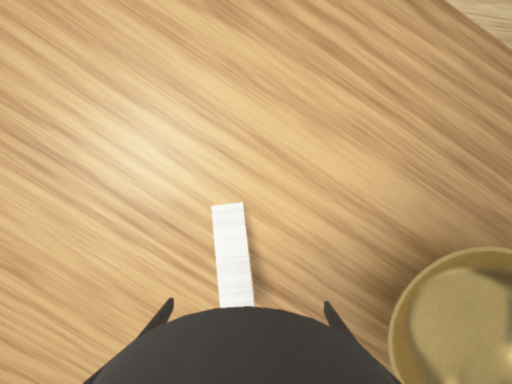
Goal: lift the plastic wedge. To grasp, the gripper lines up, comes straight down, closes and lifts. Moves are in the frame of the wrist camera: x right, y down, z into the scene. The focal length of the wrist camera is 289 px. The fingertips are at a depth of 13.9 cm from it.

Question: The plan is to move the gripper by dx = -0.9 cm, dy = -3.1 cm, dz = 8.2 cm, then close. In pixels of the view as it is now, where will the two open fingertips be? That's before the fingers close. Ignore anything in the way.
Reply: (192, 220) and (286, 223)

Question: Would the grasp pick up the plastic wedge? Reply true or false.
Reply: false
